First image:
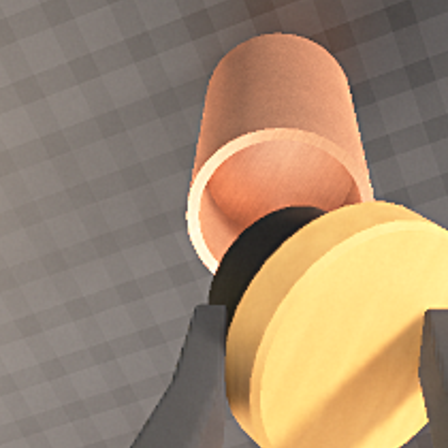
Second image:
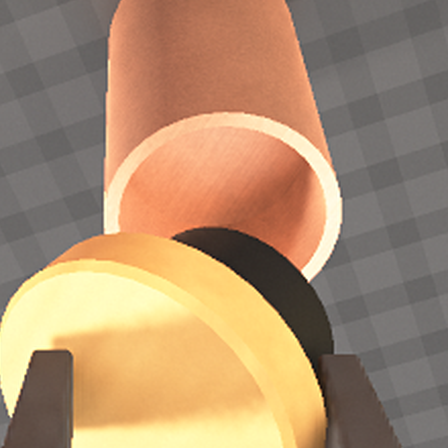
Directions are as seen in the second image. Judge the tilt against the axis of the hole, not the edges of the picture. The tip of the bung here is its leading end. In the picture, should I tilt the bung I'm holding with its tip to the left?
Yes
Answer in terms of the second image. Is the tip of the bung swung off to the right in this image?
Yes.
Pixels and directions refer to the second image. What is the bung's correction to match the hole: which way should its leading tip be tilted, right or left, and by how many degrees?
Left, 32.3 degrees
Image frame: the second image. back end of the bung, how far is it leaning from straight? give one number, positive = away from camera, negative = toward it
-6.3°
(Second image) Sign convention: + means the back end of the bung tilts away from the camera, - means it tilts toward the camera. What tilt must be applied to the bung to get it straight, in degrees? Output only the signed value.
+6.3
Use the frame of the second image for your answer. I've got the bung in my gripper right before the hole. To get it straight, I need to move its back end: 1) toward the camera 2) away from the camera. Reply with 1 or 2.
2
